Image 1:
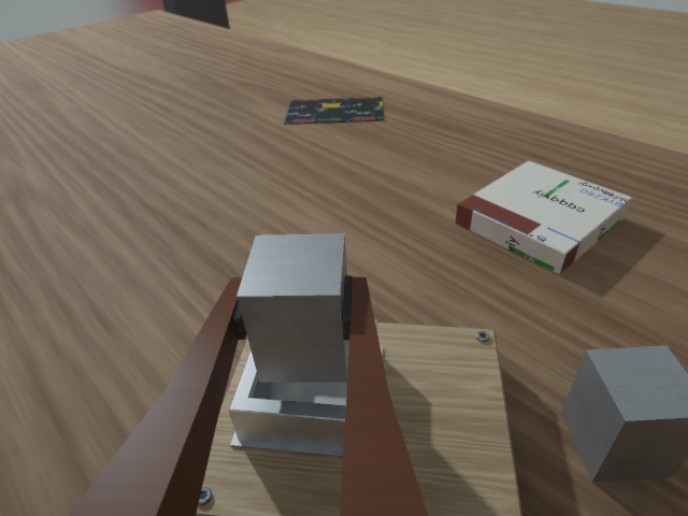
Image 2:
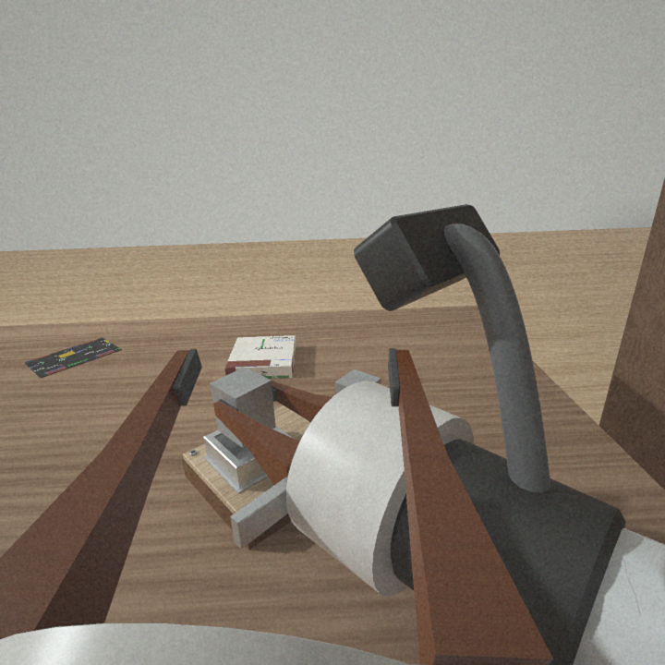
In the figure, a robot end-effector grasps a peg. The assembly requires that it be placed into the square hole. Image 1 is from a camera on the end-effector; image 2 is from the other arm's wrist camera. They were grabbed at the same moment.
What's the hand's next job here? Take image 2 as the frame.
Turn the peg 5 deg clockwise, as seen from its back end. Then guide it straight in.
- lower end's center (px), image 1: x=307, y=347
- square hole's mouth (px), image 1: x=308, y=360
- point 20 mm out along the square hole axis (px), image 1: x=302, y=318
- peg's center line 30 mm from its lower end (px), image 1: x=296, y=279
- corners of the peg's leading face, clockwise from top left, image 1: x=273, y=318, x=350, y=317, x=347, y=381, x=259, y=381
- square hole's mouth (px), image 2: x=247, y=436
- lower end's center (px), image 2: x=246, y=428
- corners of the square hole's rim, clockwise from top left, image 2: x=215, y=436, x=254, y=417, x=280, y=437, x=239, y=458
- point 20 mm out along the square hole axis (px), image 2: x=244, y=411
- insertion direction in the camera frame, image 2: [0.03, 0.91, 0.40]
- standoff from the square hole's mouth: 6 mm
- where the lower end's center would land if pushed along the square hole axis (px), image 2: x=247, y=436
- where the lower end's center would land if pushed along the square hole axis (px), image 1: x=309, y=360
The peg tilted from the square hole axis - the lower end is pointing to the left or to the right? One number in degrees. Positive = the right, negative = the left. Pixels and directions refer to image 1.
1
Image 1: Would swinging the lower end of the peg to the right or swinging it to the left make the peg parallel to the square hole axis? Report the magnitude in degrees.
left, 1 deg
